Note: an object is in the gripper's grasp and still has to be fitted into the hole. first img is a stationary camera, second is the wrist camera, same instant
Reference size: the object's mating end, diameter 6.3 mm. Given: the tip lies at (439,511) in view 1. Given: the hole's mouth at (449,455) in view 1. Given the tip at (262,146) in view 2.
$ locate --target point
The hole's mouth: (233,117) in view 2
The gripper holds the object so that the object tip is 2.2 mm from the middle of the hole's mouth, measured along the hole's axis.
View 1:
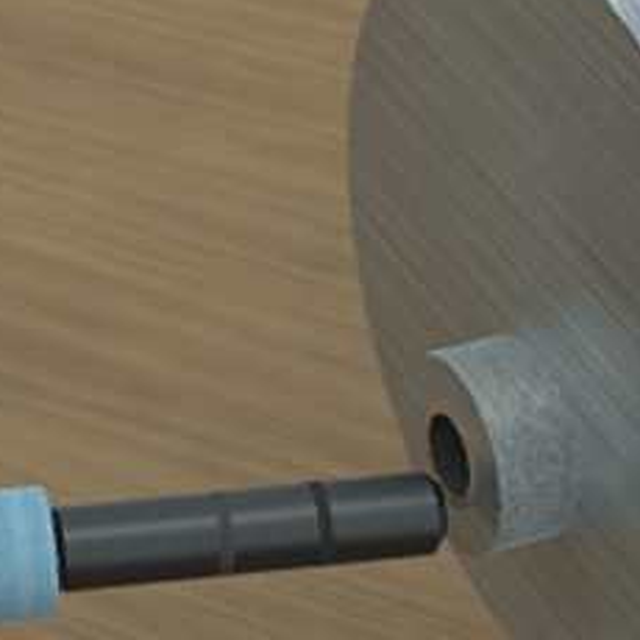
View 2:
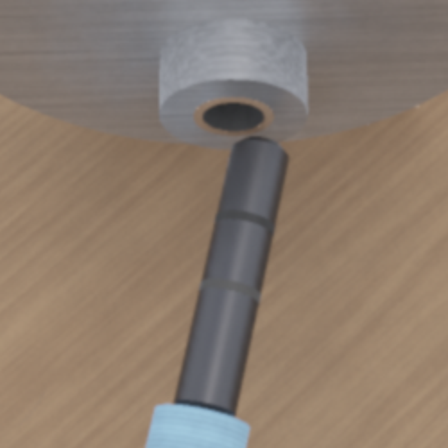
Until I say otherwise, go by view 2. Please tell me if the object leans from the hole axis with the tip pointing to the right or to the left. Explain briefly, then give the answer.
Tip at (262,146)
30 mm back along its center line: (202,418)
If it were straight, that would be at (265,423)
The difference has a component of 63.0 px to the left
At about 10.2 px/mm, that's 63.0 / 10.2 = 6.2 mm
Its back end leans asin(6.2 / 30) = 12° that way, so its tip points to the right
Final answer: right
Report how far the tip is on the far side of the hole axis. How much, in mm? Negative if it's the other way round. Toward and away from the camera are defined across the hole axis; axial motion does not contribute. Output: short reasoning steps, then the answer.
View 2: tip at (262,146), hole at (233,117)
View 1: tip at (439,511), hole at (449,455)
Let g be the gap along the axis, d the offset away from view 2's camera, and s the offset to the right in view 2
s ≈ 3.0 mm
In view 2 it looks 3.1 mm out along the axis: 0.88 g + 0.47 d - 0.01 s = 3.1
In view 1 it looks 3.9 mm across the axis (down is positive): 0.7 d + 0.72 s = 3.9
Solving: g = 2.2 mm, d = 2.5 mm
Final answer: 2.5
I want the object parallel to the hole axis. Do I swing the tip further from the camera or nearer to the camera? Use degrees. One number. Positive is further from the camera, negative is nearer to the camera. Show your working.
If it were straight, the object would be seen about 64° from end-on
It's seen about 64° from end-on
Its back end leans 64 - 64 = 0°
Final answer: 0
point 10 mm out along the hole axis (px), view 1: (330,485)
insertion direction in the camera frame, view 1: [0.94, -0.18, 0.28]
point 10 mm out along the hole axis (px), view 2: (233,205)
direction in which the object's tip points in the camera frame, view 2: [0.20, -0.94, 0.29]
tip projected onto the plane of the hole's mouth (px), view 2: (261,127)
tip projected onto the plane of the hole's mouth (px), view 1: (465,505)
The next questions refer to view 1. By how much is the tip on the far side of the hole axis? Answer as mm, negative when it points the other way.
-0.3
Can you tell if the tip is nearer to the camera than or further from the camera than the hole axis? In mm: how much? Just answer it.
0.3 mm nearer
